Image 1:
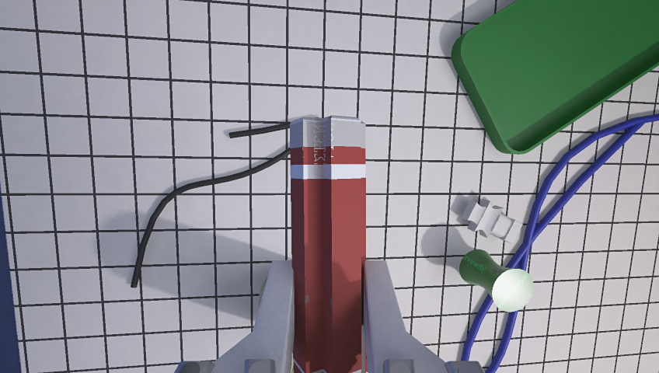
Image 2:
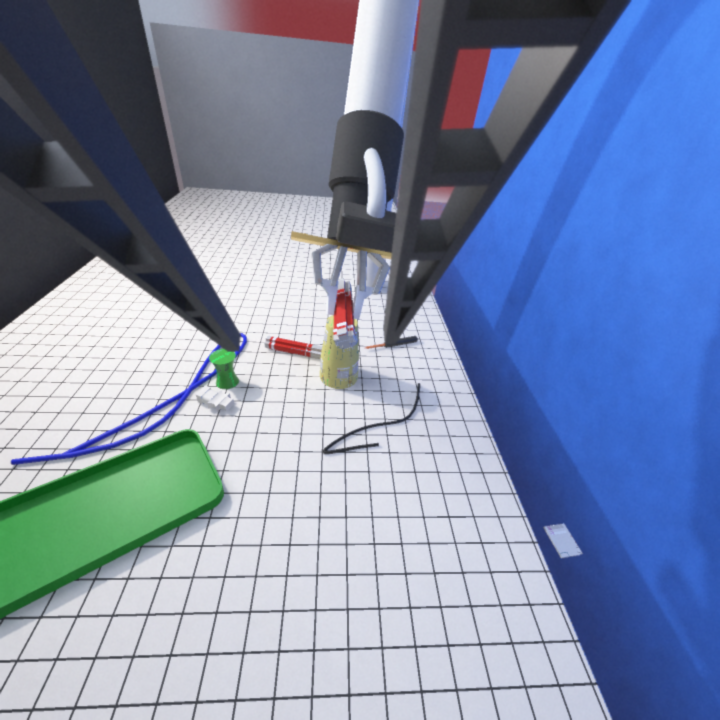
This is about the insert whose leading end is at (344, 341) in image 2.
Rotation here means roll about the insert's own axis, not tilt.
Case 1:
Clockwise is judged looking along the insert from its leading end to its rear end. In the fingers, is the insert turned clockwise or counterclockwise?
Counterclockwise
